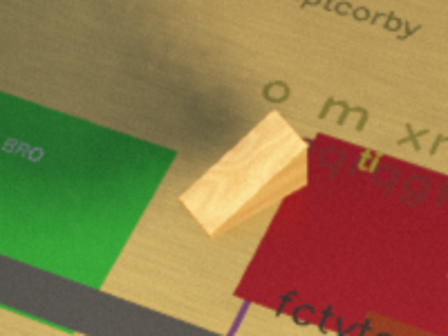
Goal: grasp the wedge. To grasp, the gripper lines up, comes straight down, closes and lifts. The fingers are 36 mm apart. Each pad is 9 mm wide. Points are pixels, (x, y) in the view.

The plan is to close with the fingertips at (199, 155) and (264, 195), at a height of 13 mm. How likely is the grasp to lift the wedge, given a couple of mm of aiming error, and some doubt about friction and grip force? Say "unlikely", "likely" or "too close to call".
too close to call
